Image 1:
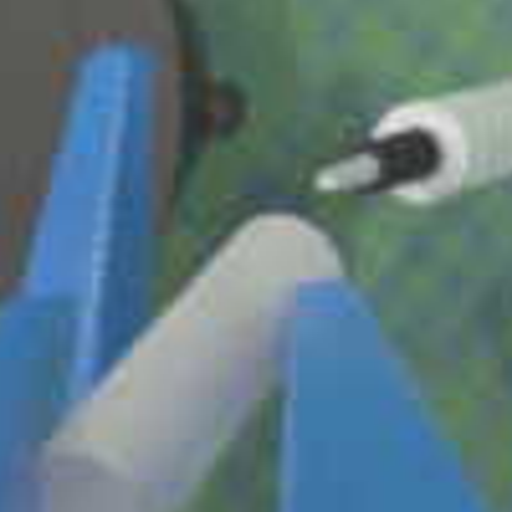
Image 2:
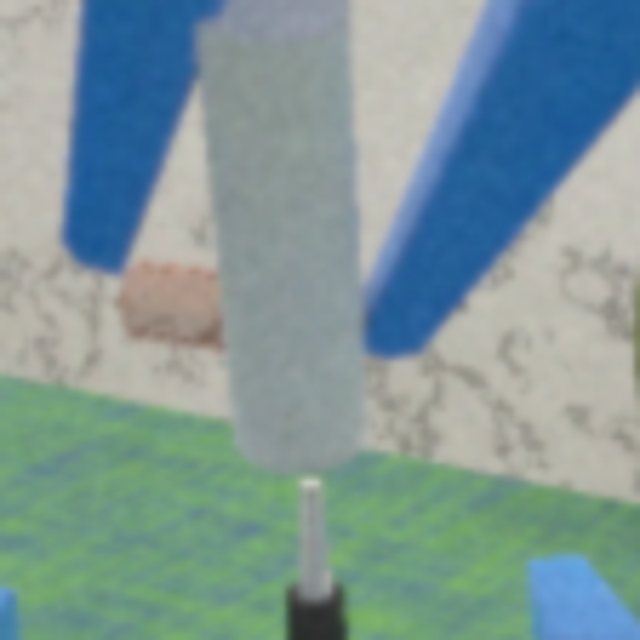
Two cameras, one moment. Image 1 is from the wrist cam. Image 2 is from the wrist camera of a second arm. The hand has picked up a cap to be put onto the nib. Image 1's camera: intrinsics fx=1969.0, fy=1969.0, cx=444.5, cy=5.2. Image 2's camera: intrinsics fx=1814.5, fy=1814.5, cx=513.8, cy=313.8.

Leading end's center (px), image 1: [288, 266]
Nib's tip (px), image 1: [326, 181]
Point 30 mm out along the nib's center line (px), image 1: [191, 221]
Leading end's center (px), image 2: [301, 433]
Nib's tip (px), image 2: [311, 483]
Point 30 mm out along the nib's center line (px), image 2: [297, 155]
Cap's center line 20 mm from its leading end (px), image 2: [287, 237]
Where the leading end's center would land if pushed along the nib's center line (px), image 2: [304, 514]
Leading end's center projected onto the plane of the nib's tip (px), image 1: [318, 255]

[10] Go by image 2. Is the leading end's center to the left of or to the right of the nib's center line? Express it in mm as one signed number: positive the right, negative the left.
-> -0.7

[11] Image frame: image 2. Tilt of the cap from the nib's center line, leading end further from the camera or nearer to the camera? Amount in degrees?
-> 20° further

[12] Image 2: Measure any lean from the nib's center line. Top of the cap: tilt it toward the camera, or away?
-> Away

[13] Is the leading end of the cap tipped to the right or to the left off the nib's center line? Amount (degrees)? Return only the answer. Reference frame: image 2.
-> 1° right

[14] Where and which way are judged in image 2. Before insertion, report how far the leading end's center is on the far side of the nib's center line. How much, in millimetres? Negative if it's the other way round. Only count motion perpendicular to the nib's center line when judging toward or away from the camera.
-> -7.3

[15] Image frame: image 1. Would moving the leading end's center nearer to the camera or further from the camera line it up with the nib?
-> Nearer

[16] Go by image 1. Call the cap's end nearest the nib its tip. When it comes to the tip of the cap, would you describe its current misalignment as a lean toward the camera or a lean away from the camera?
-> Toward

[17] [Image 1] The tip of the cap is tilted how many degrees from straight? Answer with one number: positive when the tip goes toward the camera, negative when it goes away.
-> +9°
